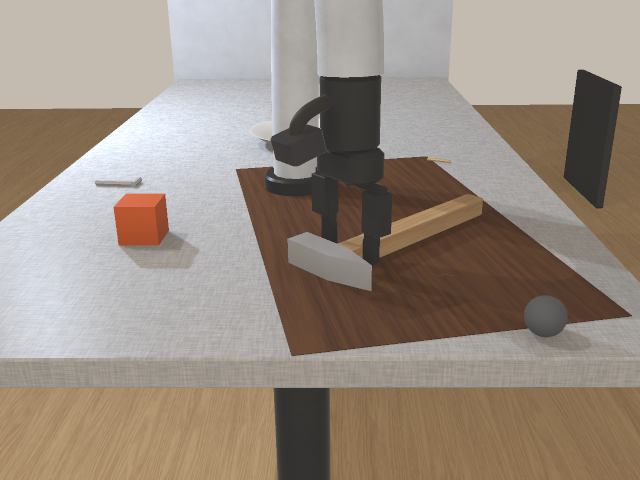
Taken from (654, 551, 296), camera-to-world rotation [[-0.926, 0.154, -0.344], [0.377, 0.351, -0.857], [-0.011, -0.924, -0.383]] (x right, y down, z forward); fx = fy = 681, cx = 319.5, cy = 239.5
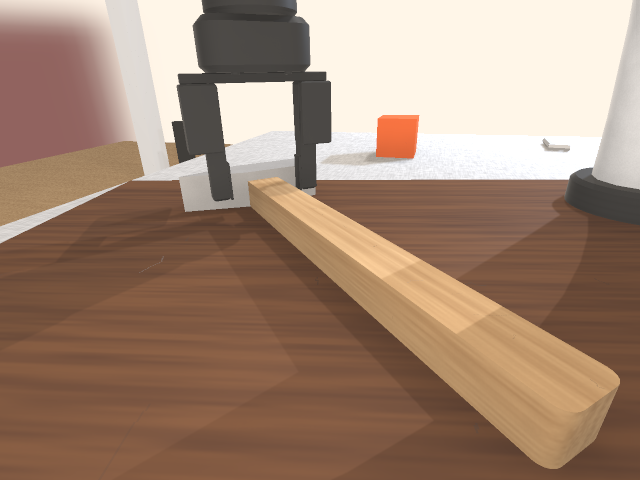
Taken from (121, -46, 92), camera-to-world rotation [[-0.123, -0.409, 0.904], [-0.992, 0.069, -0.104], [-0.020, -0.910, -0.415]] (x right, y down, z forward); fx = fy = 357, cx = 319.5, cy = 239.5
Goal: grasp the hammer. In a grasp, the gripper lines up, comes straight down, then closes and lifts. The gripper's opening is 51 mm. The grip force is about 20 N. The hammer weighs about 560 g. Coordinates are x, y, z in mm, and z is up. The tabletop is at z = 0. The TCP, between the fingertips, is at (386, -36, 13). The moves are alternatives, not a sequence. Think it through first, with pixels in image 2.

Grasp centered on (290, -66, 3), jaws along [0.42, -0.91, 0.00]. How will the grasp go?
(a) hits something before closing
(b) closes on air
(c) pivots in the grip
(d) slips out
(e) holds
Open fingertips: (279, 272) and (360, 247)
Their height above the table: 3 mm
Way in: clear.
The fingers overlap it by 17 mm from their tips.
Width at the pads: 25 mm
Once gripped, the pads press on it about 5° from head-on.
Weight: about 560 g
Center of mass: (269, 188), 110 mm horizontally from the middle of where it's gripped
That's more twist than the pads can resist.
Answer: c

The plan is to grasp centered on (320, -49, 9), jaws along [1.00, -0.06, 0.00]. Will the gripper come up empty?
Open fingertips: (288, 215) and (286, 248)
Their height above the table: 9 mm
Way in: a finger hits the hammer at (294, 198).
Answer: Yes.
